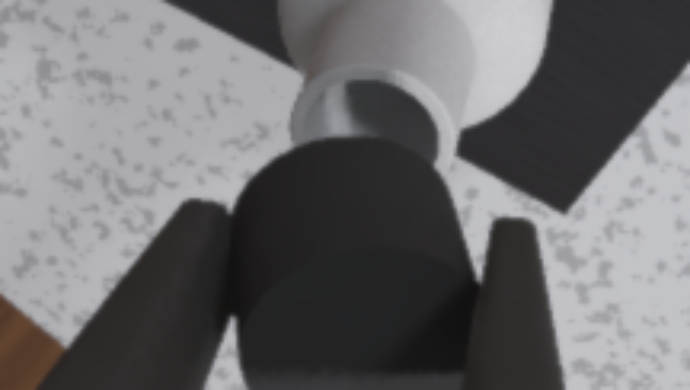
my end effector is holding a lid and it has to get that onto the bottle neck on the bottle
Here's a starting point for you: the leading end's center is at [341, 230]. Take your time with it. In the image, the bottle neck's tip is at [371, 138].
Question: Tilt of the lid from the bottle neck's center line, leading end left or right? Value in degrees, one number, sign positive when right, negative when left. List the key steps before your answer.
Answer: Leading end at [341, 230]
10 mm back along its center line: [355, 297]
If it were straight, that would be at [320, 297]
The difference has a component of 32.7 px right
At about 11.09 px/mm, that's 32.7 / 11.09 = 2.9 mm
Its tail end leans asin(2.9 / 10) = 17° that way, so its leading end points left
So: -17
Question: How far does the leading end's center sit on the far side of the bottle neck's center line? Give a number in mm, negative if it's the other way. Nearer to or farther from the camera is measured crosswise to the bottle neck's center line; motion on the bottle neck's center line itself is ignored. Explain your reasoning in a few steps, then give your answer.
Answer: Leading end at [341, 230], bottle neck at [371, 138]
Gap along the axis ≈ 16.6 mm
Pushed straight on, it lands at [372, 134]
Its miss has a component of 4.1 px to the near side
Scale that way ≈ 7.79 px/mm
Offset = 4.1 / 7.79 = 0.5 mm
So: -0.5
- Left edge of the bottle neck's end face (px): [290, 112]
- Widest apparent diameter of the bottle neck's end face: 168 px
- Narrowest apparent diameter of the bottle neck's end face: 137 px
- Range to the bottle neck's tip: 14.8 cm
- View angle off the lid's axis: 38 degrees
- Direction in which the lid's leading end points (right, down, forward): [-0.22, -0.68, 0.70]
